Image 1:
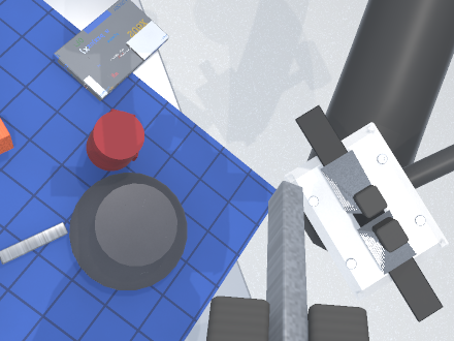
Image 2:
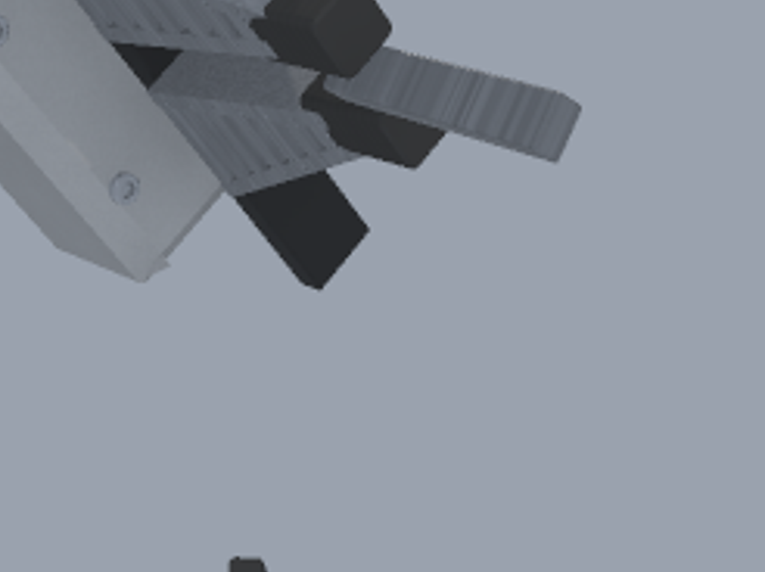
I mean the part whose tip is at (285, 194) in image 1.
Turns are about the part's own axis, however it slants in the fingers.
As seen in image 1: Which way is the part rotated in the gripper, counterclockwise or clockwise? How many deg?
Clockwise, 20°
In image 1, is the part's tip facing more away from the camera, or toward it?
Away
